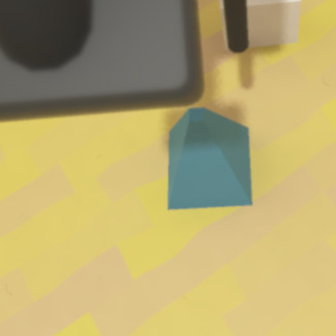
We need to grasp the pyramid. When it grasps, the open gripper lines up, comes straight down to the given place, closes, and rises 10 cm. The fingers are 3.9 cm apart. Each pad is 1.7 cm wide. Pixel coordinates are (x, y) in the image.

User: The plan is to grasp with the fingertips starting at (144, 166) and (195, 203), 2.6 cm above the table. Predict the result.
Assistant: It slips out as the fingers close.
